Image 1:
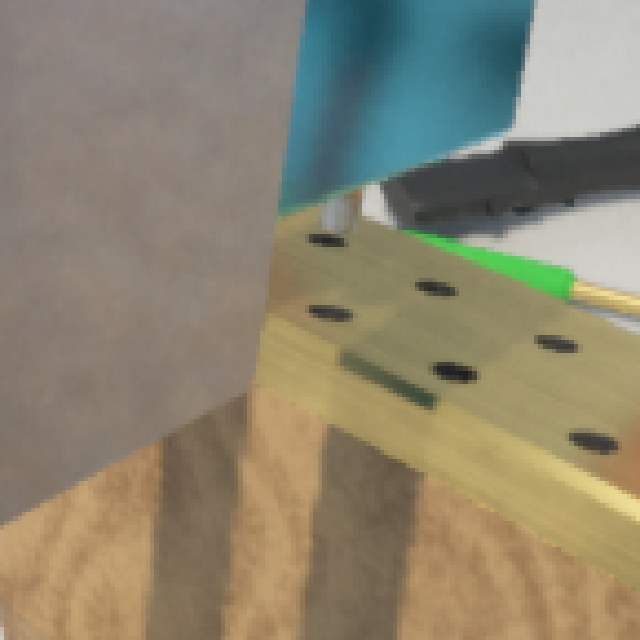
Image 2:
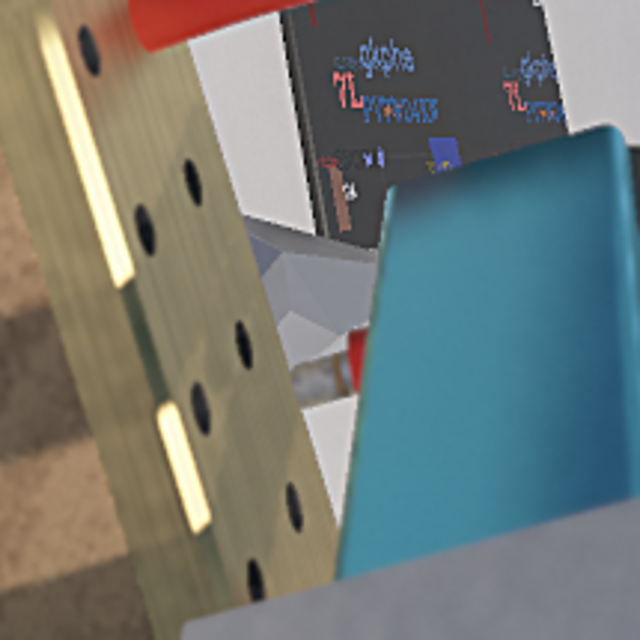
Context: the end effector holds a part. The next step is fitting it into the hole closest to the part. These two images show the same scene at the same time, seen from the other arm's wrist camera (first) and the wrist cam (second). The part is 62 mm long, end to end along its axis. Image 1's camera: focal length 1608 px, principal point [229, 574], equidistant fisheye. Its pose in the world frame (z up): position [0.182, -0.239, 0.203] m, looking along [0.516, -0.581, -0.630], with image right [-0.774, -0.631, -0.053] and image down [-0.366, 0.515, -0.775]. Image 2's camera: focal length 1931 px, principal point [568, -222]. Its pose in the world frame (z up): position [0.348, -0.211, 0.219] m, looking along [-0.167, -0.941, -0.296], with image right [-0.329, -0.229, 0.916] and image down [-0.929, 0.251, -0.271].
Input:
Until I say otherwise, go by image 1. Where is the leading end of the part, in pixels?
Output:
[338, 227]
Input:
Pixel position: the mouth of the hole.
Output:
[330, 312]
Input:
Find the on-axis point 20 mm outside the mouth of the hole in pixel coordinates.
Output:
[357, 136]
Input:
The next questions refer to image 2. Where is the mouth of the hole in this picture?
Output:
[201, 408]
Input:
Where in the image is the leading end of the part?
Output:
[299, 387]
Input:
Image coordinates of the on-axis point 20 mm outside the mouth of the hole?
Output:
[399, 352]
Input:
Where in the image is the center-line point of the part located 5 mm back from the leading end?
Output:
[349, 373]
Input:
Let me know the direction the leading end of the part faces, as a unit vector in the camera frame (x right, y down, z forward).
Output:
[-0.95, 0.29, 0.07]
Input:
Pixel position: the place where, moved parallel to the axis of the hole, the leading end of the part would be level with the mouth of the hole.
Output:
[199, 415]
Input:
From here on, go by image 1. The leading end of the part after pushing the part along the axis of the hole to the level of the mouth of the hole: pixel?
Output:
[325, 314]
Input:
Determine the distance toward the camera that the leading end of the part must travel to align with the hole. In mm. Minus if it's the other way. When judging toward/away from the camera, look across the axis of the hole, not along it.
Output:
-1.0
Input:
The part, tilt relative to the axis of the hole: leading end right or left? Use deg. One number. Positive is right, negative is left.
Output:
0
